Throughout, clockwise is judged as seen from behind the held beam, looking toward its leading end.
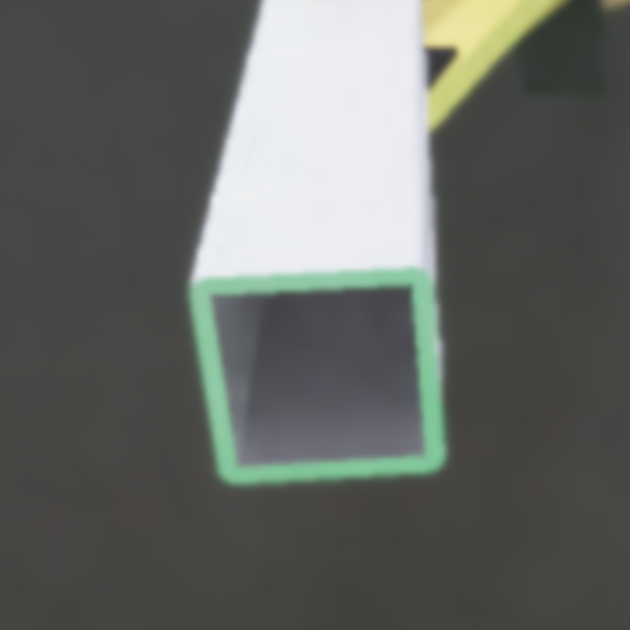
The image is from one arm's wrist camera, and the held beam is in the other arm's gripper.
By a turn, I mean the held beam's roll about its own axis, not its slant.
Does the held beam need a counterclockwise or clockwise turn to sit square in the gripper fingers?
Clockwise
